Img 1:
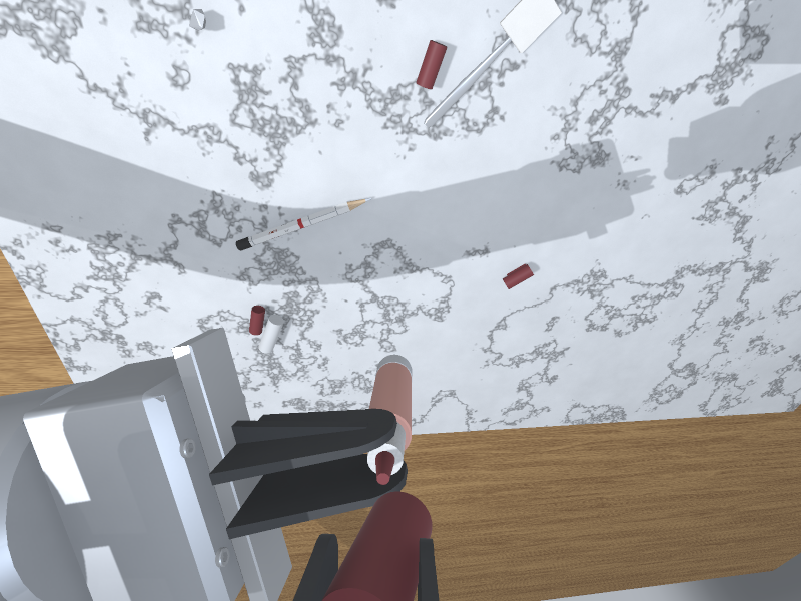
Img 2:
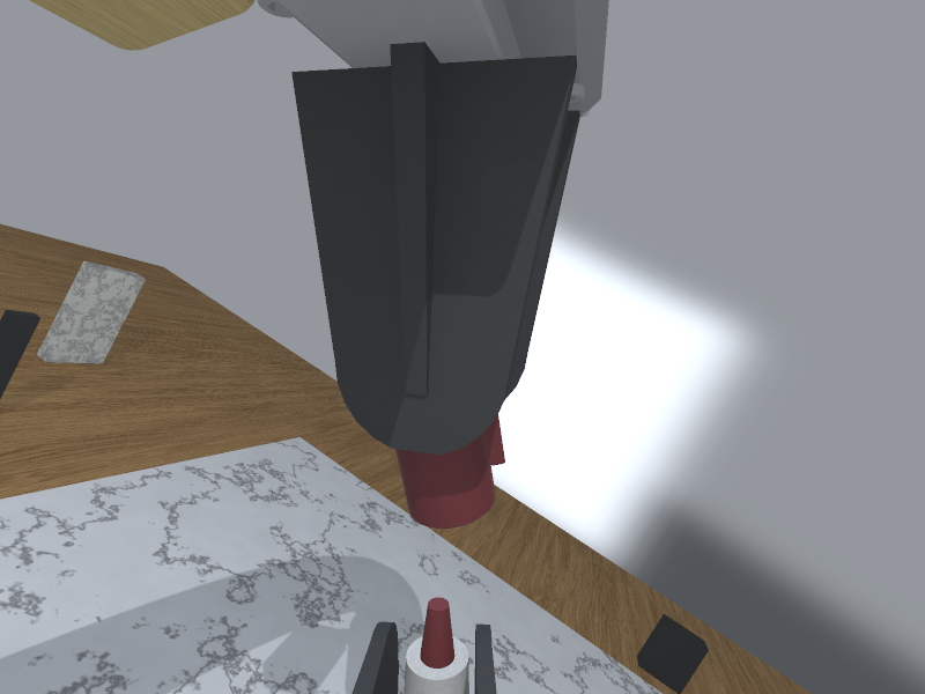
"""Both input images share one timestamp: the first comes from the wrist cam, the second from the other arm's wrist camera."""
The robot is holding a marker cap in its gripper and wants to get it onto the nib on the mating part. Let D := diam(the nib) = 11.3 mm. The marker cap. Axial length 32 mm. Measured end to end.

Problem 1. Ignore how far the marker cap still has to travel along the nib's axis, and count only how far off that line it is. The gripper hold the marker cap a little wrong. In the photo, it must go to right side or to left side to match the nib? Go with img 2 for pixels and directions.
Left side
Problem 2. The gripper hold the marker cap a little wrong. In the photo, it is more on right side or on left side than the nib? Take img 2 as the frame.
Right side
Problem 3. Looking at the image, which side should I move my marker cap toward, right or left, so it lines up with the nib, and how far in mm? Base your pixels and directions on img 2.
Left, 1.9 mm
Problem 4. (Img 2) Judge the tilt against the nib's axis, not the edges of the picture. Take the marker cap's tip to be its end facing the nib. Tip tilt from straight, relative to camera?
9.2° away from the camera.
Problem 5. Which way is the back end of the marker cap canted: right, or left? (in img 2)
It's canted left.
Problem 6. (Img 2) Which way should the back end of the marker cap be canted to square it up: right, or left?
It should be canted right.
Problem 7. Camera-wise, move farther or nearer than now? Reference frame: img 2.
Nearer
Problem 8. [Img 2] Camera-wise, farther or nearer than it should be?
Farther
